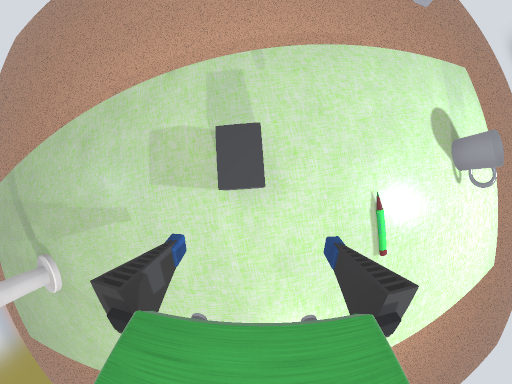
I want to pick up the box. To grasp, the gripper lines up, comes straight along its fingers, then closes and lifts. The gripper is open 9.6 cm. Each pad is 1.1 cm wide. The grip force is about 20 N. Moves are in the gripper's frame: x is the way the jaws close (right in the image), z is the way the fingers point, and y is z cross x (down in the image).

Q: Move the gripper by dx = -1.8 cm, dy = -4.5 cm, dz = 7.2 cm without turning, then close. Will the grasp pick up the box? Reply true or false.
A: false
